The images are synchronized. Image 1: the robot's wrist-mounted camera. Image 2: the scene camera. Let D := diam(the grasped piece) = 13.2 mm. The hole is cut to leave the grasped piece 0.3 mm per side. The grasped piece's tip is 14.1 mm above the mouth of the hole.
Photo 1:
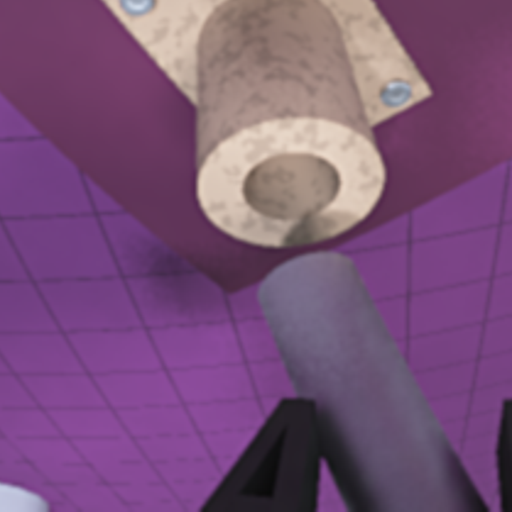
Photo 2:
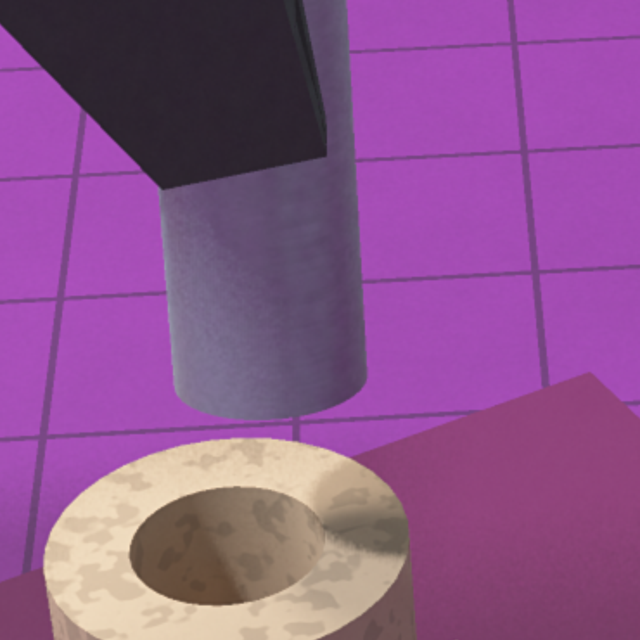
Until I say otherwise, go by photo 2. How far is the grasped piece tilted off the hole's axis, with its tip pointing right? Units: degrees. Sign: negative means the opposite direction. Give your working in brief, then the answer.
Tip at [271, 379]
10 mm back along its center line: [262, 244]
If it were straight, that would be at [259, 256]
The difference has a component of 4.3 px right
At about 14.96 px/mm, that's 4.3 / 14.96 = 0.3 mm
Its back end leans asin(0.3 / 10) = 2° that way, so its tip points left
Answer: -2
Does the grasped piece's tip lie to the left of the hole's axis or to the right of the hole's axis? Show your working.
Tip at [271, 379], hole at [227, 544]
Gap along the axis ≈ 14.1 mm
Pushed straight in, it lands at [287, 541]
Its miss has a component of 59.9 px right
Scale that way ≈ 14.16 px/mm
Offset = 59.9 / 14.16 = 4.2 mm
Answer: Right
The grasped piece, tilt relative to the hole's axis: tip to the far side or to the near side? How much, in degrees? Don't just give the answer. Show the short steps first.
Tip at [271, 379]
10 mm back along its center line: [262, 244]
If it were straight, that would be at [259, 256]
The difference has a component of 14.1 px to the far side
At about 7.93 px/mm, that's 14.1 / 7.93 = 1.8 mm
Its back end leans asin(1.8 / 10) = 10° that way, so its tip points to the near side
Answer: 10° to the near side
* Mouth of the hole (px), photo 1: [291, 187]
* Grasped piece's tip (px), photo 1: [308, 285]
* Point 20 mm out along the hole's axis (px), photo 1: [313, 303]
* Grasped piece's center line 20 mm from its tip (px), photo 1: [367, 413]
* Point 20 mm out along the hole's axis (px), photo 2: [201, 310]
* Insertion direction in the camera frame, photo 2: [0.02, 0.82, 0.57]
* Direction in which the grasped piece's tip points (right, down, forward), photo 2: [0.02, 0.91, 0.41]
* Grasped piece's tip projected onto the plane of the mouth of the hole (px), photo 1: [294, 207]
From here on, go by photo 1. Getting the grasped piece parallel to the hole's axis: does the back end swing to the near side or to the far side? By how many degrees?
1° to the near side
